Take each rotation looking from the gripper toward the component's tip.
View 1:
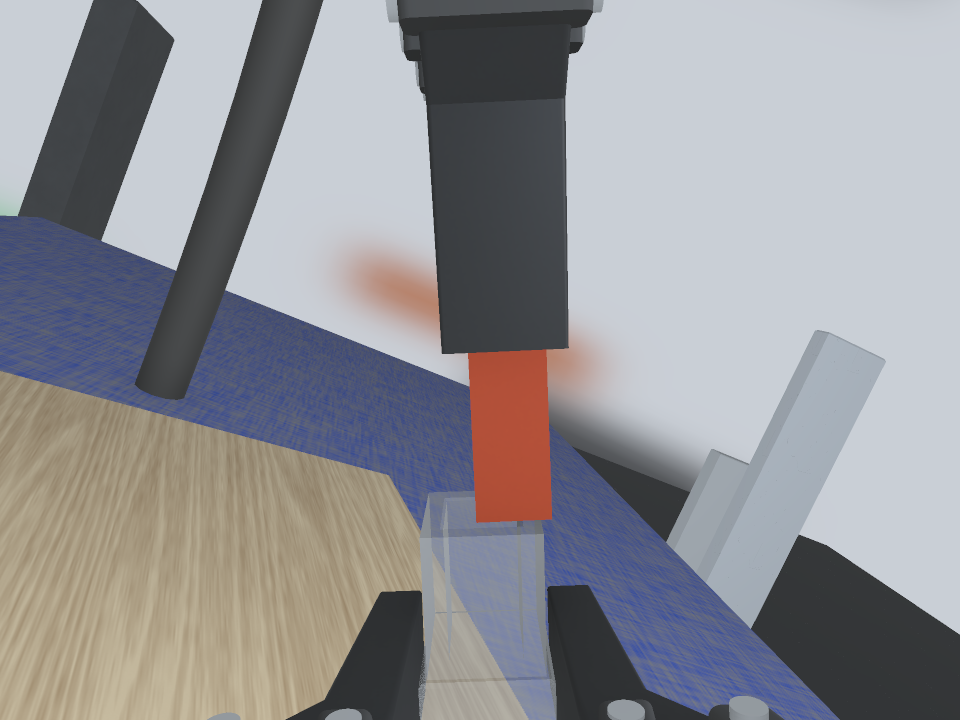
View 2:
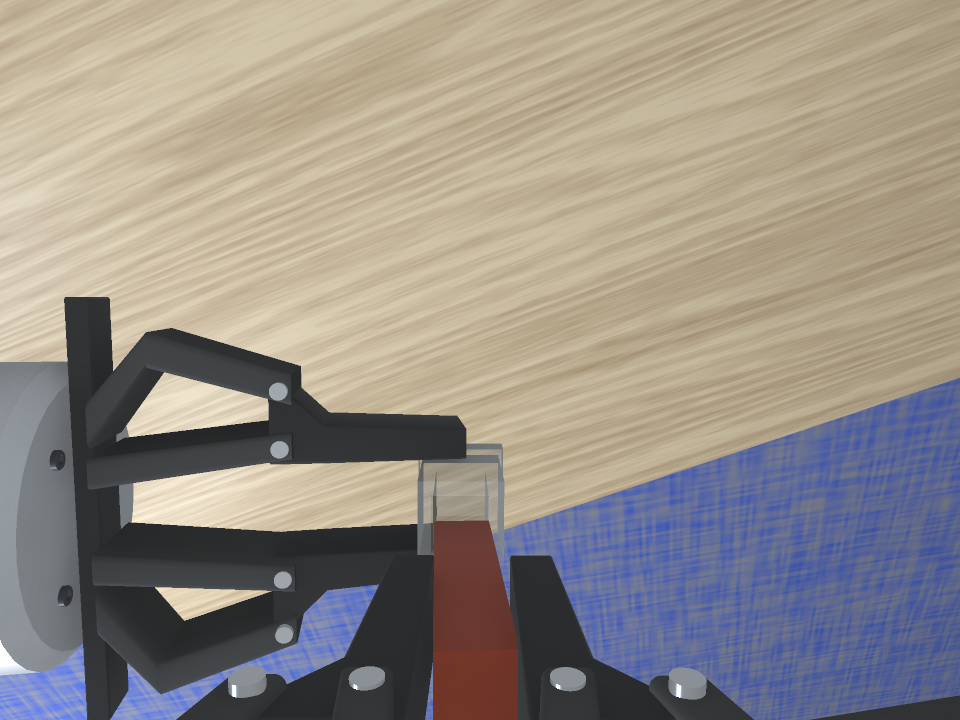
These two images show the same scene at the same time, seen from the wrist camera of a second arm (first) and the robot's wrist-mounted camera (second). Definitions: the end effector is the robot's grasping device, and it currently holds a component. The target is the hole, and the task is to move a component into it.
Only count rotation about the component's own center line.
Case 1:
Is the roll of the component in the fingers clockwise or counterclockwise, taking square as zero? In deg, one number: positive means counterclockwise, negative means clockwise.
0.0
